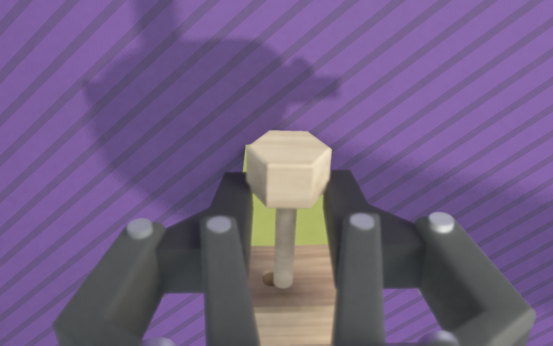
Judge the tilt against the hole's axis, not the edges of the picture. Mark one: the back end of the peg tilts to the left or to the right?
right
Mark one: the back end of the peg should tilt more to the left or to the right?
left
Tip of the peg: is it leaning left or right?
Left.
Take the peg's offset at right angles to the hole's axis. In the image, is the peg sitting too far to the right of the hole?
Yes
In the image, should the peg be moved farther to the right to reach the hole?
No
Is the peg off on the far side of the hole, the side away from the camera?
No
